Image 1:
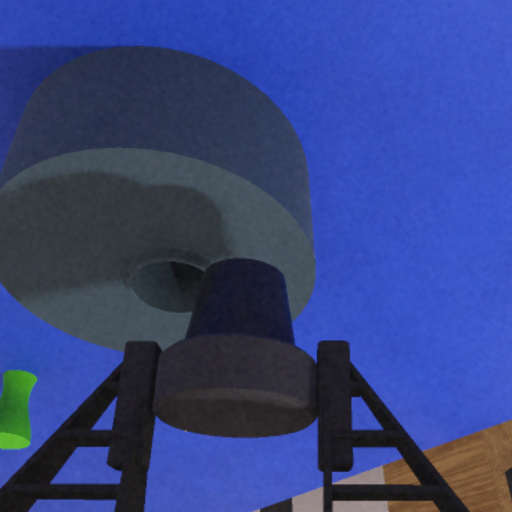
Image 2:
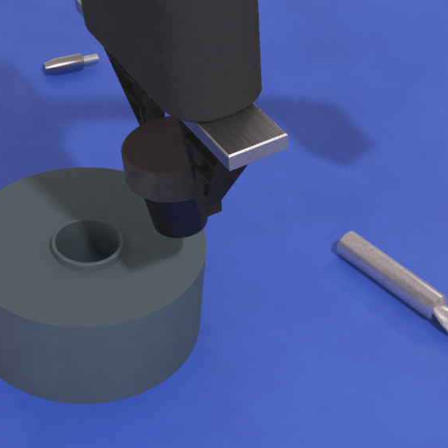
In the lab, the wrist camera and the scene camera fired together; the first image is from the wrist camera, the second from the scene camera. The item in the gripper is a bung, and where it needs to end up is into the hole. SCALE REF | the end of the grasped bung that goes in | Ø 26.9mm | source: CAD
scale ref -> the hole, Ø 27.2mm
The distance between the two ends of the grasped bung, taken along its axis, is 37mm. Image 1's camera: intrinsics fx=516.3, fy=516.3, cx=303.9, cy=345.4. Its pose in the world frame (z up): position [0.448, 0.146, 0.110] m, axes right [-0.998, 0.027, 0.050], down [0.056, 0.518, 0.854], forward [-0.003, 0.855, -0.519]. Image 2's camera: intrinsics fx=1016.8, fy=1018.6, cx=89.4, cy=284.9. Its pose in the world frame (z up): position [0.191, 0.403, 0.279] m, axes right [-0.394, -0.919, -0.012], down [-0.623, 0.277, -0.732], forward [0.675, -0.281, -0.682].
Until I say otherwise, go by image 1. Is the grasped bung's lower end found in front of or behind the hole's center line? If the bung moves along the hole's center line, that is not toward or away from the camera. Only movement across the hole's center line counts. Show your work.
Image 1: leading end at [244, 280], hole at [175, 288]
Image 2: leading end at [180, 220], hole at [87, 240]
Let g be the gap along the axis, d the offset away from image 1's camera, and s the offset to the right in image 1
s ≈ 19.5 mm
In image 1 it looks -4.2 mm out along the axis: 0.8 g + 0.6 d - 0.04 s = -4.2
In image 2 it looks 36.5 mm across the axis (right is positive): -0.99 d + 0.17 s = 36.5
Solving: g = 20.9 mm, d = -33.5 mm
Answer: in front
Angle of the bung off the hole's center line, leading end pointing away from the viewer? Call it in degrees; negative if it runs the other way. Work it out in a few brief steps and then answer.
If it were straight, the bung would be seen about 51° from end-on
It's seen about 59° from end-on
Its rear end leans 59 - 51 = 8° away from the viewer, so its leading end points toward the viewer
Answer: -8
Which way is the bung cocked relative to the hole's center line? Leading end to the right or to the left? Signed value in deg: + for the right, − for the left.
+2
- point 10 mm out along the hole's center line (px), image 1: [172, 313]
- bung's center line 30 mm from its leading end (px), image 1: [237, 390]
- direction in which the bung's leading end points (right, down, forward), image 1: [0.01, -0.91, 0.41]
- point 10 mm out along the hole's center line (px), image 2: [87, 222]
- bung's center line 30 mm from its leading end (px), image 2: [173, 158]
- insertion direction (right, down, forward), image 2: [0.01, 0.73, 0.68]
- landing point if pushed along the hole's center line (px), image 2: [177, 261]
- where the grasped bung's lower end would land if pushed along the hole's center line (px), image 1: [245, 221]
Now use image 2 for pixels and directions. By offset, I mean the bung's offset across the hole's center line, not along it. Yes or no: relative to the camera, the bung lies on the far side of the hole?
No
